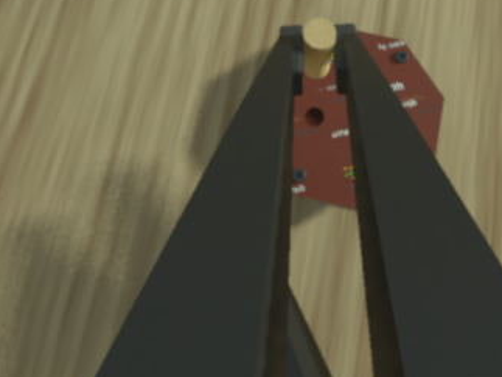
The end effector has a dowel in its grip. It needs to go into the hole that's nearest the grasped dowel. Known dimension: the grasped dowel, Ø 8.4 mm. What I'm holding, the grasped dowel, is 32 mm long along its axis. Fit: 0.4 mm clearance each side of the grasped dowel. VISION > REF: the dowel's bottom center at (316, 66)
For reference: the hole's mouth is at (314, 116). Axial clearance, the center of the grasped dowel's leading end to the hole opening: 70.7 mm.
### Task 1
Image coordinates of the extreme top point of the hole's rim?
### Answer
(314, 106)
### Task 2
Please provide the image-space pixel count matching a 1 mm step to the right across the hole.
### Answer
2.2
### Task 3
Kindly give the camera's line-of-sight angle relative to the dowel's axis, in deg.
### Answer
15
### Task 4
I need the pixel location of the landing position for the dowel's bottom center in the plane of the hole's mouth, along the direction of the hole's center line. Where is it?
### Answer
(318, 106)
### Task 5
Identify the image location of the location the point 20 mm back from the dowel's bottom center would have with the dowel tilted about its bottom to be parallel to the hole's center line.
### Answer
(315, 47)
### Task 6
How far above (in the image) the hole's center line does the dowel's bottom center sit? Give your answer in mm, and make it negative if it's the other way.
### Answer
4.8
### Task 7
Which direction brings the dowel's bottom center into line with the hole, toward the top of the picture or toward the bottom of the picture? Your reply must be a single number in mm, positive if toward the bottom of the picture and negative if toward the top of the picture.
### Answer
4.8
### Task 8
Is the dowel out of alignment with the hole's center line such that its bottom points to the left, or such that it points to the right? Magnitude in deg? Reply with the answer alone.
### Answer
3 degrees left
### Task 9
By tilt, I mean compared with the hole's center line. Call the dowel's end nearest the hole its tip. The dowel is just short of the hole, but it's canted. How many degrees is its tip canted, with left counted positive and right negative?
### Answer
+3°
